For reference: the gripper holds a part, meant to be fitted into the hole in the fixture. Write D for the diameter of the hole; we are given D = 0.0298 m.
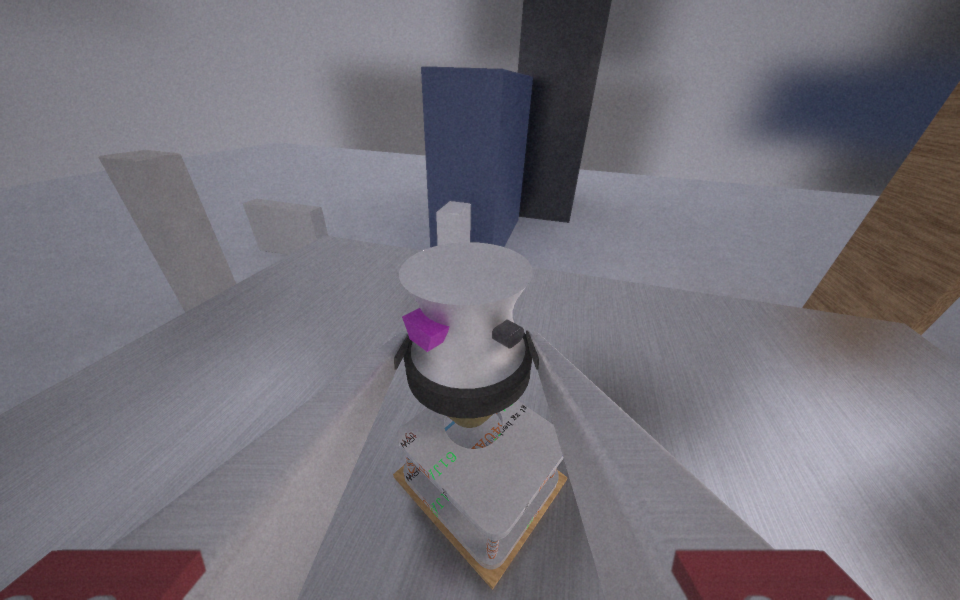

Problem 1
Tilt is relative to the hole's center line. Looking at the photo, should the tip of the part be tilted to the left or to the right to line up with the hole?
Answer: To the left.
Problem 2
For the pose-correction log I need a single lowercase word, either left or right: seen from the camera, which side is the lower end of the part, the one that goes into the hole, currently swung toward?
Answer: right
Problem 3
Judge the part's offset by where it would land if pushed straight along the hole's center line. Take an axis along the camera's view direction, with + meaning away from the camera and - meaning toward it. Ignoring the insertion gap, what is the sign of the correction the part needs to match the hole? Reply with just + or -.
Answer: +
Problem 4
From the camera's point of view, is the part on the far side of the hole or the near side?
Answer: The near side
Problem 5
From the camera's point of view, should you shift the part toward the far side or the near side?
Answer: The far side
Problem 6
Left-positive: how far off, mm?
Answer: 2.0 mm
